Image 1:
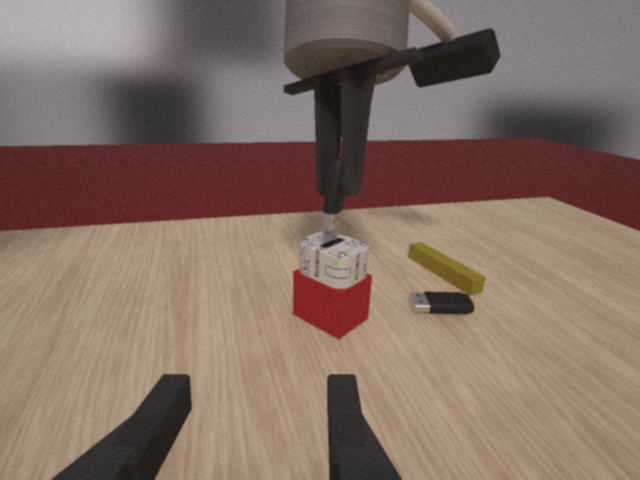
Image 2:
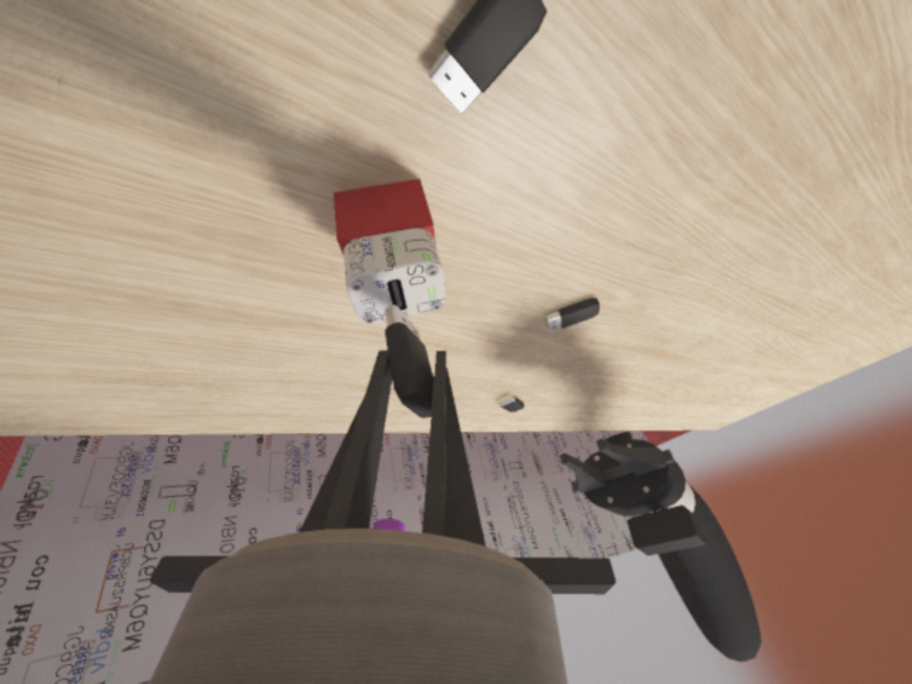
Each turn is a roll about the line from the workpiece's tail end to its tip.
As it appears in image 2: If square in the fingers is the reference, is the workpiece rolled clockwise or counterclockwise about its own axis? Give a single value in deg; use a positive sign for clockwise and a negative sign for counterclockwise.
-26
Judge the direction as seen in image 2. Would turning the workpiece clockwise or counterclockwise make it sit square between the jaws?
clockwise
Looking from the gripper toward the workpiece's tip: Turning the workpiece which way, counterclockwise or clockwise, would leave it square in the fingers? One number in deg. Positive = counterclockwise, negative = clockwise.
-26
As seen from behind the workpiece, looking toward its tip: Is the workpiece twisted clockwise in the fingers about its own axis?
no
